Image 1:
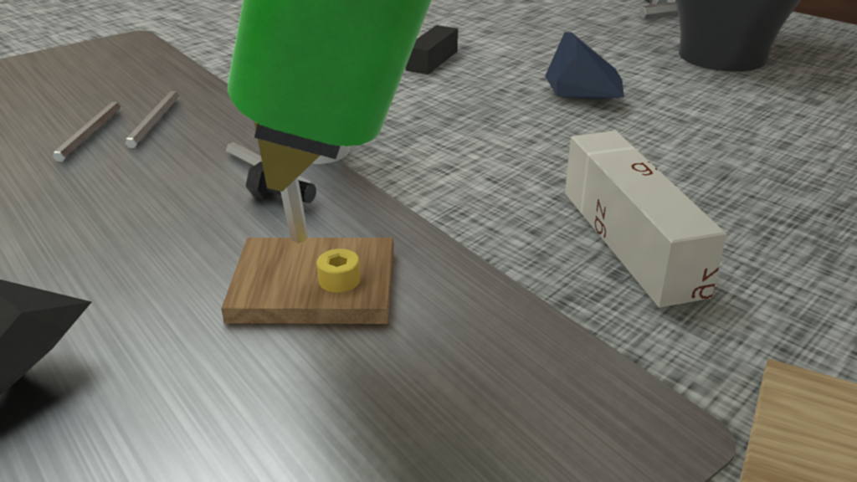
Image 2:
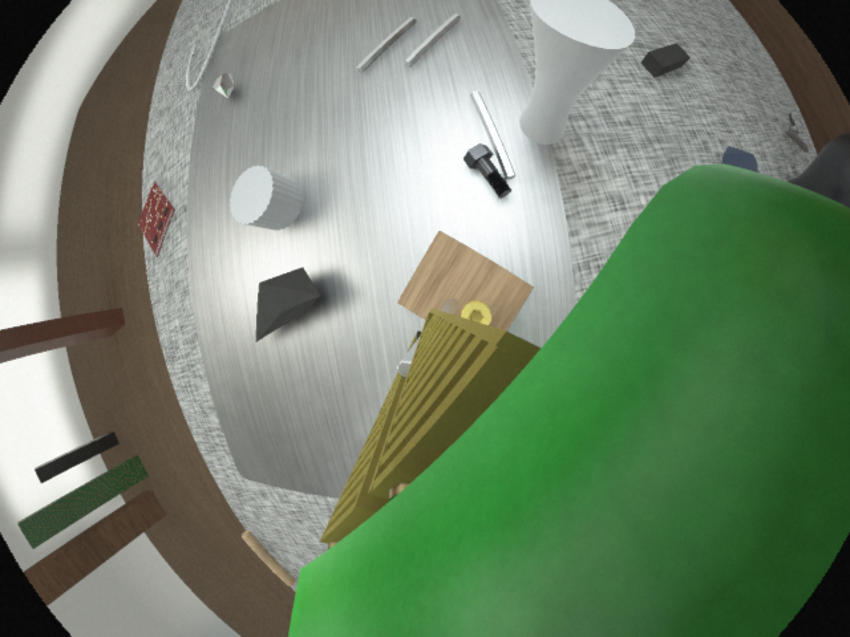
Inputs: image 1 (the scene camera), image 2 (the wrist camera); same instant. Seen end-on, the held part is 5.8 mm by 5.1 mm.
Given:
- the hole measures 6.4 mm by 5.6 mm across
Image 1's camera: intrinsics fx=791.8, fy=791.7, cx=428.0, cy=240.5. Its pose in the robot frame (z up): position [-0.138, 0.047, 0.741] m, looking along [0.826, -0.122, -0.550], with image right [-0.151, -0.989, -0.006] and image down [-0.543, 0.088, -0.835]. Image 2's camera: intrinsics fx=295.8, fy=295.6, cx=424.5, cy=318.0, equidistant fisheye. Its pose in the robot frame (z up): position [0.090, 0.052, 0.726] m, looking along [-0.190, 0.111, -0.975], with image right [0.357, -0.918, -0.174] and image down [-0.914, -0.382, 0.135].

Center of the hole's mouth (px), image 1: (338, 259)
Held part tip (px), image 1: (299, 237)
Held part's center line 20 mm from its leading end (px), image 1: (290, 193)
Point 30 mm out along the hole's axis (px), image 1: (331, 178)
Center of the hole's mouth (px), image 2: (476, 317)
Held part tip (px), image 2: (452, 304)
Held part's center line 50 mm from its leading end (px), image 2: (412, 362)
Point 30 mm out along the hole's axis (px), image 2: (475, 328)
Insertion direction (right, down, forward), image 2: [0.17, -0.13, 0.98]
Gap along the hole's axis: 8 mm
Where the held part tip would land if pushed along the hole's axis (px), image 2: (454, 302)
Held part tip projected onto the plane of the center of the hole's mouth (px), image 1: (302, 258)
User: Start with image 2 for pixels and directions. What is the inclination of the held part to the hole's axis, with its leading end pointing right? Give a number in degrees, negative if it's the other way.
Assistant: 7.7
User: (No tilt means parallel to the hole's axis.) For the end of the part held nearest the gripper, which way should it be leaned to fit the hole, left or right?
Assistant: right
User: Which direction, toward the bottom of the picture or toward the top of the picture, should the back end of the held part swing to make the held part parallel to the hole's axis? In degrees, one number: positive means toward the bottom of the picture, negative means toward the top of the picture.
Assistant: -13.4
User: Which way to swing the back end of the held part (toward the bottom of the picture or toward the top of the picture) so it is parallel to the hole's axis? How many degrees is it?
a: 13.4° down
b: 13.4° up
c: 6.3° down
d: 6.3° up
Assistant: b
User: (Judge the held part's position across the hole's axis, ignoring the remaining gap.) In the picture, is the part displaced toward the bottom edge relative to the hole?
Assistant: No
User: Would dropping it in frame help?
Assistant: Yes
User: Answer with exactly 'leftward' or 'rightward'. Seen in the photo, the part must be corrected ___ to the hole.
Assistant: rightward
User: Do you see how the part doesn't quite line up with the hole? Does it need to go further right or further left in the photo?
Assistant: It needs to go further right.
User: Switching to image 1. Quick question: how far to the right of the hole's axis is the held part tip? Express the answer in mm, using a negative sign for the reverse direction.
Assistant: -11
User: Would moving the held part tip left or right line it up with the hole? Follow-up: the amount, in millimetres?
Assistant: Right, 11 mm
